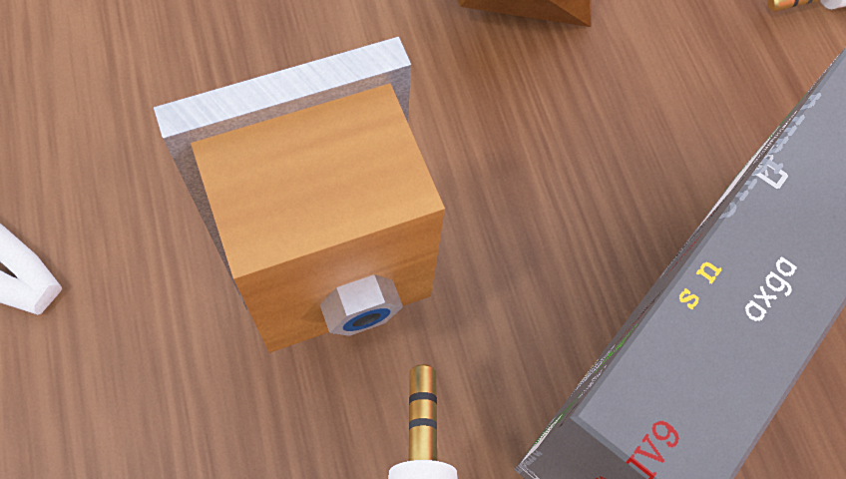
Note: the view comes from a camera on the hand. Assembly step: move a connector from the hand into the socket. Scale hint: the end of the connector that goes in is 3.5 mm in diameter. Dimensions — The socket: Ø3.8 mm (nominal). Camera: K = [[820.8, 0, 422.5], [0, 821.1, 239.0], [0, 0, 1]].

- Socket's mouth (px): (366, 319)
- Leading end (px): (423, 368)
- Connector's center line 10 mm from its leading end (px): (423, 441)
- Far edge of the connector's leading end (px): (423, 372)
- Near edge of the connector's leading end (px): (422, 364)
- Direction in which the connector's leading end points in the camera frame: [0.00, -0.81, 0.59]
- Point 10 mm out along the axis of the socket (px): (394, 394)
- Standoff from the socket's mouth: 6.5 mm
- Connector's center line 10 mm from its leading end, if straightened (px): (451, 441)
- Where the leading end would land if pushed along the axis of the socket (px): (405, 323)
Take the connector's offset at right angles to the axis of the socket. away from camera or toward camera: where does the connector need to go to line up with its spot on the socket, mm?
toward camera, 8.2 mm
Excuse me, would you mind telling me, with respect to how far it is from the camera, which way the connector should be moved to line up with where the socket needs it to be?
Nearer the camera
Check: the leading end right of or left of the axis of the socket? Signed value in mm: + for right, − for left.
4.5
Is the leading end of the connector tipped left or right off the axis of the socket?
Right
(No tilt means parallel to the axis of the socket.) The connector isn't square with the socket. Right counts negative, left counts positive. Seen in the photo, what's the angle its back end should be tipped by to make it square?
-19°
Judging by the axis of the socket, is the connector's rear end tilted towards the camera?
Yes
